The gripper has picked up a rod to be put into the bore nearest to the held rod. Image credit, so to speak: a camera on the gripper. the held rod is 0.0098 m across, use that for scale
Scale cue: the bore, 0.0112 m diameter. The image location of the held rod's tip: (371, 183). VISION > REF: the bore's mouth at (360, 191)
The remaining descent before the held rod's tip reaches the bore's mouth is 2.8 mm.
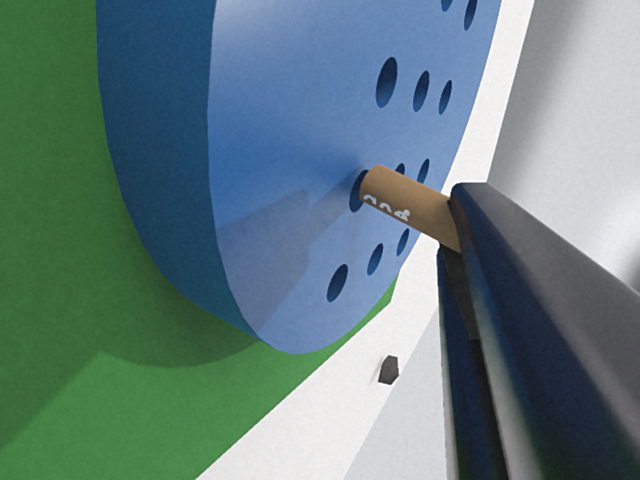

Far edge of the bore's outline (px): (367, 193)
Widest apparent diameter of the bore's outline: 45 px
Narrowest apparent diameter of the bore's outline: 17 px
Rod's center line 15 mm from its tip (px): (425, 210)
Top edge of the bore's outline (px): (367, 169)
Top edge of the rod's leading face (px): (380, 164)
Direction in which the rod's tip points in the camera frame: [-0.75, -0.46, 0.48]
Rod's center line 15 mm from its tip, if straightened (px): (430, 202)
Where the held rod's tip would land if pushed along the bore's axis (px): (361, 179)

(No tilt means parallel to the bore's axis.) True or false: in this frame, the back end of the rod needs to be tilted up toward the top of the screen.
True

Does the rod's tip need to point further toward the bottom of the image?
Yes

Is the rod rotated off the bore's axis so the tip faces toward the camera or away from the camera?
Away

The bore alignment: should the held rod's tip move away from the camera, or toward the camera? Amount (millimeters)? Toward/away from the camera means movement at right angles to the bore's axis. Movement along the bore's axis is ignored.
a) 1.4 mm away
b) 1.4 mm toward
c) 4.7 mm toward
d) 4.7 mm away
a

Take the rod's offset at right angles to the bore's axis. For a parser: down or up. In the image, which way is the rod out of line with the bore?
up

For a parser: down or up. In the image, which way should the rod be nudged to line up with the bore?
down
